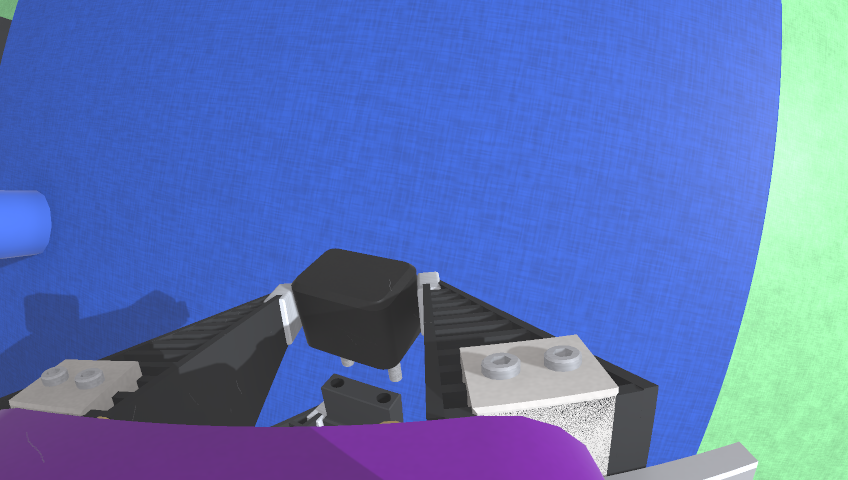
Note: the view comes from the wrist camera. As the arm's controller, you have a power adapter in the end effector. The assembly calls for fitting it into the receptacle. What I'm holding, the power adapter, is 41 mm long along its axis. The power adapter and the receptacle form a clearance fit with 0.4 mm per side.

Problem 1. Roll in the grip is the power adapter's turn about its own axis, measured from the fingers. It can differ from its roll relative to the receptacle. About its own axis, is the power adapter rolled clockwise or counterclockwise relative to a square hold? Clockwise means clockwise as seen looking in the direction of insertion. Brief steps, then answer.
Across its tip, its midline runs from [343, 361] to [401, 380]
Square in the fingers, that would run from [338, 372] to [405, 368]
So it's rolled about 27° clockwise
Final answer: clockwise
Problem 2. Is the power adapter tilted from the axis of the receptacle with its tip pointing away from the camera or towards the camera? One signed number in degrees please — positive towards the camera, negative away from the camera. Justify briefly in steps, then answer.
If it were straight, the power adapter would be seen about 50° from end-on
It's seen about 45° from end-on
Its rear end leans 50 - 45 = 5° towards the camera, so its tip points away from the camera
Final answer: -5
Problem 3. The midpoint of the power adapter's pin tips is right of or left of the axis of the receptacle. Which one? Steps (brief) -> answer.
Tip at [371, 370], receptacle at [360, 390]
Gap along the axis ≈ 8.1 mm
Pushed straight in, it lands at [373, 387]
Its miss has a component of 14.0 px right
Scale that way ≈ 2.83 px/mm
Offset = 14.0 / 2.83 = 4.9 mm
Final answer: right
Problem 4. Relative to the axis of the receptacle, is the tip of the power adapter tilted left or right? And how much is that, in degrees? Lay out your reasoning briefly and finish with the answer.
Tip at [371, 370]
30 mm back along its center line: [357, 302]
If it were straight, that would be at [362, 297]
The difference has a component of 5.7 px left
At about 3.25 px/mm, that's 5.7 / 3.25 = 1.8 mm
Its rear end leans asin(1.8 / 30) = 3° that way, so its tip points right
Final answer: right, 3°
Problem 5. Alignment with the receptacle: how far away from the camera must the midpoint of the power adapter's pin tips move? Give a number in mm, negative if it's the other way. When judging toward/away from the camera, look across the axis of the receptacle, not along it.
-0.4
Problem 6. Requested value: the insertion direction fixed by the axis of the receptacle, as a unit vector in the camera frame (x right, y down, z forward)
[0.03, 0.91, 0.42]
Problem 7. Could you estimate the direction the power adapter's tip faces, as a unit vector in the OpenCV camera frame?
[0.07, 0.86, 0.50]
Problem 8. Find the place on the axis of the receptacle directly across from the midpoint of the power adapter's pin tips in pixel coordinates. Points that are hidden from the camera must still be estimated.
[357, 373]
